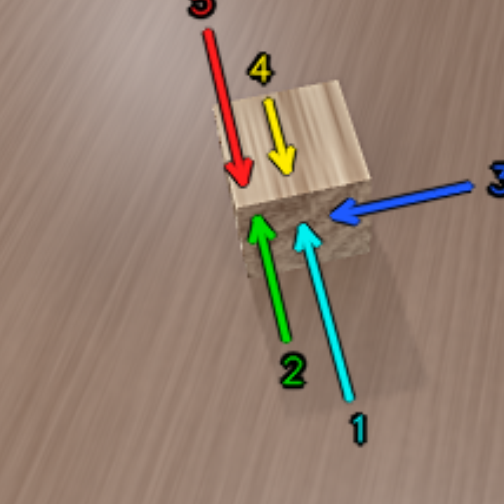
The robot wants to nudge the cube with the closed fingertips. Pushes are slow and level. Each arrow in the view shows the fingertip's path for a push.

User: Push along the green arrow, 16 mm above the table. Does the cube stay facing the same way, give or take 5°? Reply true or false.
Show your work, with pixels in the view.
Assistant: The push goes from (286, 339) to (257, 219).
In the view, it goes mostly up.
The center of mass is at (292, 179). Projected to the push's height, it's at (293, 184).
The push's line passes left of the center of mass.
Pushing up, left of the center of mass, turns it clockwise.
Answer: false
